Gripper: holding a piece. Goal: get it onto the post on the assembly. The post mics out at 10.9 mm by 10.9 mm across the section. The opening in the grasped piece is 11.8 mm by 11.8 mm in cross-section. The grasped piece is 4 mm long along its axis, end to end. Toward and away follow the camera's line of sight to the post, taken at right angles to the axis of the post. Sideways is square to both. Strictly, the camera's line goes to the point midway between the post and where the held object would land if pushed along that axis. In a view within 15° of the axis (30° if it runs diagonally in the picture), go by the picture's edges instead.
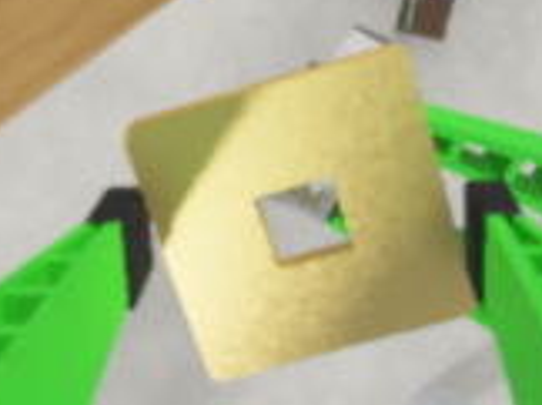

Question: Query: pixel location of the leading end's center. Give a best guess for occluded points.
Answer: (304, 213)

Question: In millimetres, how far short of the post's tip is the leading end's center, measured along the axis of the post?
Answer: 10 mm

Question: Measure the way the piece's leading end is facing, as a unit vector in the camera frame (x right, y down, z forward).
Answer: [0.01, -0.32, 0.95]

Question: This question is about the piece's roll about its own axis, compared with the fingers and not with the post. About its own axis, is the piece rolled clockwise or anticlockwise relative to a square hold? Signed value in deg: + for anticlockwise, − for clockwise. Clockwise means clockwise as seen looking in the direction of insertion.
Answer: 15

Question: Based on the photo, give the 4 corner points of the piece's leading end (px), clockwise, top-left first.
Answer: (123, 121), (403, 38), (476, 300), (216, 369)

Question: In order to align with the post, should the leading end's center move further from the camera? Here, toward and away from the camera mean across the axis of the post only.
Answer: no

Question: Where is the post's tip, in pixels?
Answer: (307, 182)

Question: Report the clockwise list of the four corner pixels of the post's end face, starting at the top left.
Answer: (297, 153), (336, 173), (317, 211), (278, 191)

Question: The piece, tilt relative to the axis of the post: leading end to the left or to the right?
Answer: left

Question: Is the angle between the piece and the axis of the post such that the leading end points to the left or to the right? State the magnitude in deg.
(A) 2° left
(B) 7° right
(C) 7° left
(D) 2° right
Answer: C

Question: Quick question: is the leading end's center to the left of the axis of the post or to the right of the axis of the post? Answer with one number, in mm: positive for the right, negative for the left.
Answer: 2

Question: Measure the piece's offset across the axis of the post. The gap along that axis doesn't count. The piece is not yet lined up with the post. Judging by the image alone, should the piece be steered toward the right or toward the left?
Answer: Toward the left

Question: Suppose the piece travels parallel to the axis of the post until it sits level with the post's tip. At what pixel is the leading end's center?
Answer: (312, 195)
